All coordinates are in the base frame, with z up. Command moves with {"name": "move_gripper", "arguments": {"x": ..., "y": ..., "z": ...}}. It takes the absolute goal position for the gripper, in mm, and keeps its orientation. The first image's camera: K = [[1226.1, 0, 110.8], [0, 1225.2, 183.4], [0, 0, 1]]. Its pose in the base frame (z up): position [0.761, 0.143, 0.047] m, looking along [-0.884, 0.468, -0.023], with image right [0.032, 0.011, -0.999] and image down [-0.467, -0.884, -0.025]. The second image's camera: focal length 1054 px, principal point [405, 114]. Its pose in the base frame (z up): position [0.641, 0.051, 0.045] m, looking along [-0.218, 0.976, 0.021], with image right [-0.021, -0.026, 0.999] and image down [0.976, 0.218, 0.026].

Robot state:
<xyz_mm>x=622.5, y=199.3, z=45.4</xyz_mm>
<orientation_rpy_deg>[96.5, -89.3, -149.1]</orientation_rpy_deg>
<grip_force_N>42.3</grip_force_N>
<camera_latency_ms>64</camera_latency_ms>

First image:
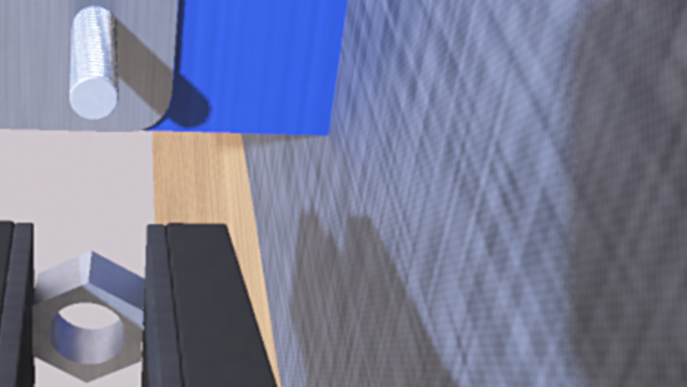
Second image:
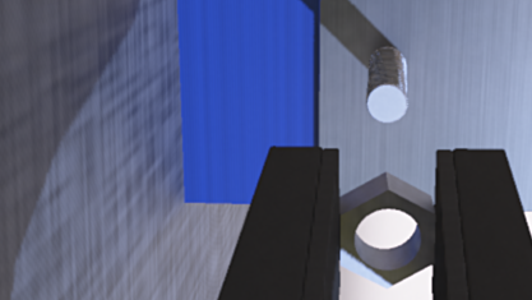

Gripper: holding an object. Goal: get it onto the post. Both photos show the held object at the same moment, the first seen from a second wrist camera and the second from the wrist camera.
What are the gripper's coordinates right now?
x=622.5, y=199.3, z=45.4
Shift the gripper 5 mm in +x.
{"name": "move_gripper", "arguments": {"x": 627.5, "y": 199.3, "z": 45.4}}
